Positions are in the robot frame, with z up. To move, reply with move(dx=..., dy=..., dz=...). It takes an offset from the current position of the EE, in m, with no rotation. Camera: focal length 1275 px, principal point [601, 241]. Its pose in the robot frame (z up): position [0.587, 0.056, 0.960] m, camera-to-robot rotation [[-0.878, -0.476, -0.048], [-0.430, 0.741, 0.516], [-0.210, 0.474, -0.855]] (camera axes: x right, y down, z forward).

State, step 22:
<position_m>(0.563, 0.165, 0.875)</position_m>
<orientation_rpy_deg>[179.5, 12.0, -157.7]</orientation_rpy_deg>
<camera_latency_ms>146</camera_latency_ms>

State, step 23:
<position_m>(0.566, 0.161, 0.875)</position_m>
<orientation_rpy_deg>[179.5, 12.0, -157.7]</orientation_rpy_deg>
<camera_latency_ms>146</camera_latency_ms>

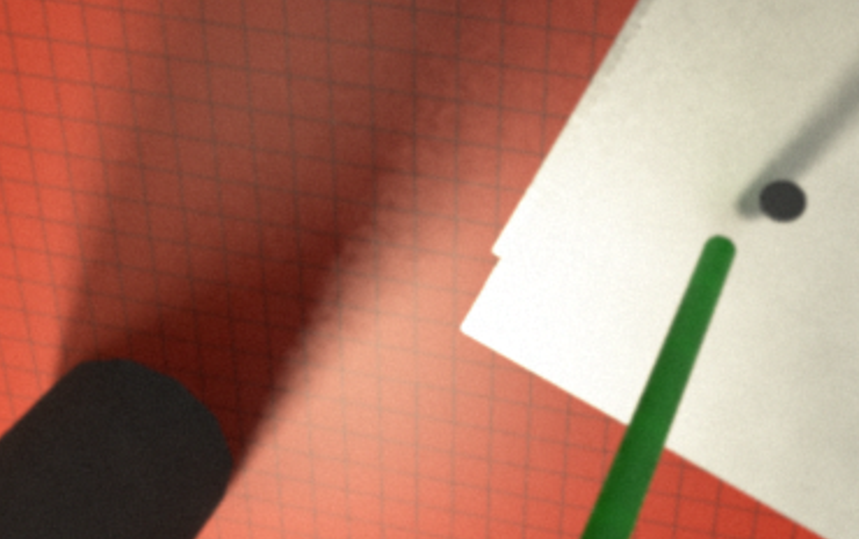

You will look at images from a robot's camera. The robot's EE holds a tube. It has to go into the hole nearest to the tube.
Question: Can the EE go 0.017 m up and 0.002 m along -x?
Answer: move(dx=-0.002, dy=0.000, dz=0.017)
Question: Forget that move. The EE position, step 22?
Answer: (0.563, 0.165, 0.875)
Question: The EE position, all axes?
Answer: (0.566, 0.161, 0.875)
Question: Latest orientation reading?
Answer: [179.5, 12.0, -157.7]
